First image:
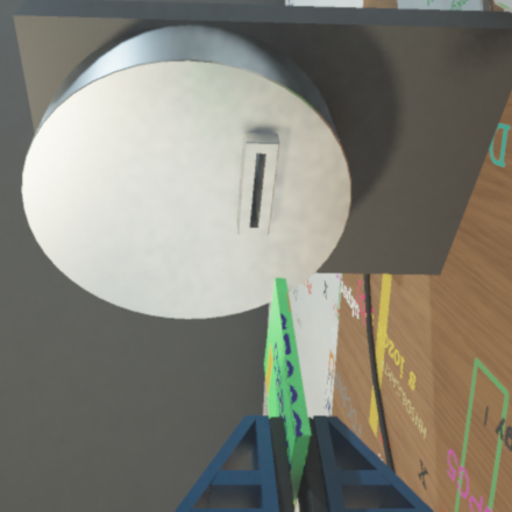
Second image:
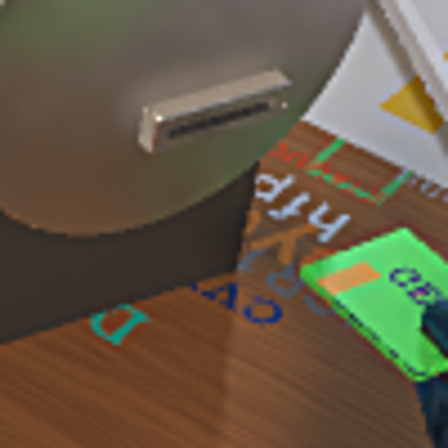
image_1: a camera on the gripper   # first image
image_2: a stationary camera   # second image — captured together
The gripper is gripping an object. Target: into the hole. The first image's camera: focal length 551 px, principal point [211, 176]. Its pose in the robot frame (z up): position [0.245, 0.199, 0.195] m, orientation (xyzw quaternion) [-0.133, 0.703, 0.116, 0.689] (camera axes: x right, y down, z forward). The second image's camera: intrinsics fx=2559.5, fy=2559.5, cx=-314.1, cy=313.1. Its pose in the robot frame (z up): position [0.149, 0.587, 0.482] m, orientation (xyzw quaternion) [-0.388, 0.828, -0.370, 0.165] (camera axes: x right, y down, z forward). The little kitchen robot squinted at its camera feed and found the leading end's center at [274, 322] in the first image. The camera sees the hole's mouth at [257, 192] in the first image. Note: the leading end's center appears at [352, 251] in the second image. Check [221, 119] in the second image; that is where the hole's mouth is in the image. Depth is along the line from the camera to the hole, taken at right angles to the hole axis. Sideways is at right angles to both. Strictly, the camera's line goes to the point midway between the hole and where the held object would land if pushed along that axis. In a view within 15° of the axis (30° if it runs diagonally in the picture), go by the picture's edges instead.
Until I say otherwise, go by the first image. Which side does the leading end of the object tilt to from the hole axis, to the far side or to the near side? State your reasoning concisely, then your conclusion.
Leading end at [274, 322]
30 mm back along its center line: [292, 471]
If it were straight, that would be at [293, 478]
The difference has a component of 6.6 px to the near side
At about 3.22 px/mm, that's 6.6 / 3.22 = 2.0 mm
Its tail end leans asin(2.0 / 30) = 4° that way, so its leading end points to the far side
Answer: Far side

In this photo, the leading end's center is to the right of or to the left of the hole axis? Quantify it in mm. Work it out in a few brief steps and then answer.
Leading end at [274, 322], hole at [257, 192]
Gap along the axis ≈ 42.5 mm
Pushed straight in, it lands at [258, 192]
Its miss has a component of 0.8 px right
Scale that way ≈ 3.85 px/mm
Offset = 0.8 / 3.85 = 0.2 mm
Answer: Right, 0.2 mm

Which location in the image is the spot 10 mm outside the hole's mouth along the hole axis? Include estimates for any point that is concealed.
[260, 217]

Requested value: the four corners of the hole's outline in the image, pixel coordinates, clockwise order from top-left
[256, 153], [266, 153], [258, 227], [249, 227]

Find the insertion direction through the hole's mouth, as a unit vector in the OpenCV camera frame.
[-0.01, -0.58, 0.81]

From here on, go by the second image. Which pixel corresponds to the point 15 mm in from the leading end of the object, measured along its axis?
[406, 299]

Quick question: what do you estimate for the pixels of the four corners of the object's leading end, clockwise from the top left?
[300, 267], [404, 227], [402, 236], [298, 276]

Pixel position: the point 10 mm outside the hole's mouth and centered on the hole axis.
[251, 148]

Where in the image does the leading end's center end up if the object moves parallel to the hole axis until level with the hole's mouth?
[221, 119]
